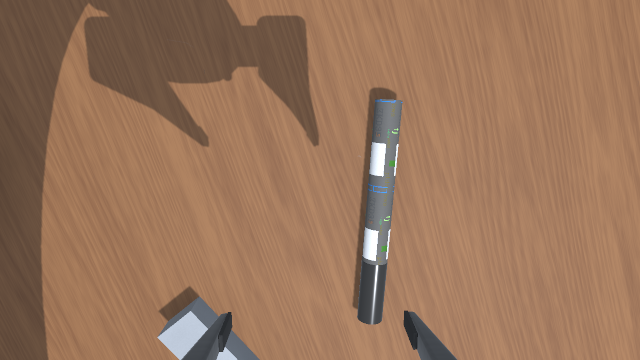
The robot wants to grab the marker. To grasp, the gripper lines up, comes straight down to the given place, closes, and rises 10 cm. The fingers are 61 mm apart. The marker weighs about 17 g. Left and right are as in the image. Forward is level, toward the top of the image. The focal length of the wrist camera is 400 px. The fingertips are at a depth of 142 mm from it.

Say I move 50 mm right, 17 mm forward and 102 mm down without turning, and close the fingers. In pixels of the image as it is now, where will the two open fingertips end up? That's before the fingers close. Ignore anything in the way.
(349, 202) and (450, 201)

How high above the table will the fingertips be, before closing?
15 mm

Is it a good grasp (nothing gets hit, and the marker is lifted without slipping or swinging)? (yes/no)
no

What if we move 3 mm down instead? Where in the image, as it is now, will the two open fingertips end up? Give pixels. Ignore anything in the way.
(233, 314) and (401, 313)

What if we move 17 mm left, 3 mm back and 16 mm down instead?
(196, 305) and (350, 303)

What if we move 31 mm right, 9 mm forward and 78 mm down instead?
(317, 226) and (430, 225)

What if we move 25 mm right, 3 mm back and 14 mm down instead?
(302, 306) and (458, 304)

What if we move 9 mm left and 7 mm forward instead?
(206, 300) and (379, 298)

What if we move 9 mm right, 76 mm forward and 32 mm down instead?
(264, 102) and (417, 101)
